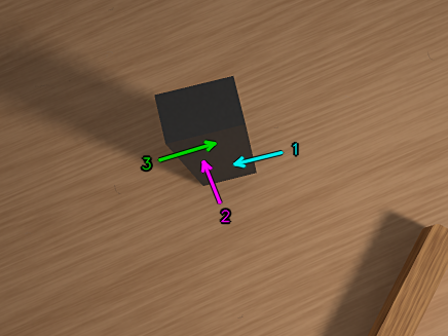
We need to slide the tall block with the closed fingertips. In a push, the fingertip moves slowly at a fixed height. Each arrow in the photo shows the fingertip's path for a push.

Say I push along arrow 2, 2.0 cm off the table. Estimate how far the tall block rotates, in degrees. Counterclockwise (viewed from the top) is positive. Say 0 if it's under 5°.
-30
